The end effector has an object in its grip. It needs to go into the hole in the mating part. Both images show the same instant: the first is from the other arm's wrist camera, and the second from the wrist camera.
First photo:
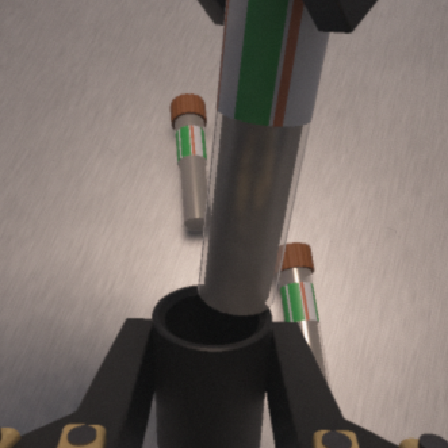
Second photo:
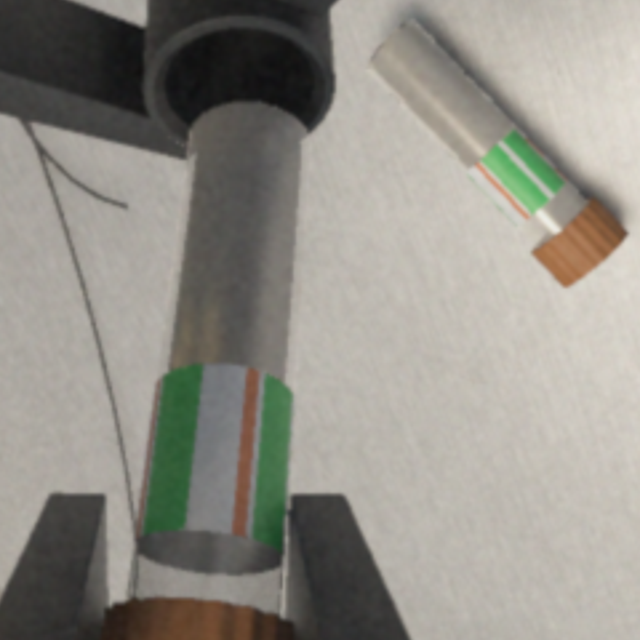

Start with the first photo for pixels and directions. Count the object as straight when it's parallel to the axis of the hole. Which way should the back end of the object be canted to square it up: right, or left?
It should be canted left.

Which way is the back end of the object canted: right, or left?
It's canted right.

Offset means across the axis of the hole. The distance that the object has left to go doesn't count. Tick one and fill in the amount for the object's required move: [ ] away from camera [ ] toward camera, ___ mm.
Toward camera, 6.5 mm

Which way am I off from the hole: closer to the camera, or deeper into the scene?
Deeper into the scene.

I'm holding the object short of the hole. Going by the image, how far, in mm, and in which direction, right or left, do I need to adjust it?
5.7 mm, left

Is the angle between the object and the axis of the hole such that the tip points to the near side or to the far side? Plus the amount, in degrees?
Far side, 4°

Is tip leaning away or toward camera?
away
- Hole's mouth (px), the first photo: [212, 312]
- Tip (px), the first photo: [235, 294]
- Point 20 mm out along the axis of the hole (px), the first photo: [214, 237]
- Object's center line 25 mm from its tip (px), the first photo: [249, 204]
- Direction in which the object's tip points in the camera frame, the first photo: [-0.10, 0.84, 0.53]
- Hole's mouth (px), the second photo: [239, 95]
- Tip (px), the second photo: [250, 141]
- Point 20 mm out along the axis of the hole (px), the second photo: [241, 200]
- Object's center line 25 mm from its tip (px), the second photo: [237, 273]
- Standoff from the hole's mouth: 1.5 mm
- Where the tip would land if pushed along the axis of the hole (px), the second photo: [250, 133]
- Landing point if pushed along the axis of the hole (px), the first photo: [235, 299]

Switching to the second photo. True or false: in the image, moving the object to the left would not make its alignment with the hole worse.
True

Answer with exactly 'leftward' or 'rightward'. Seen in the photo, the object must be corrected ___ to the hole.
leftward
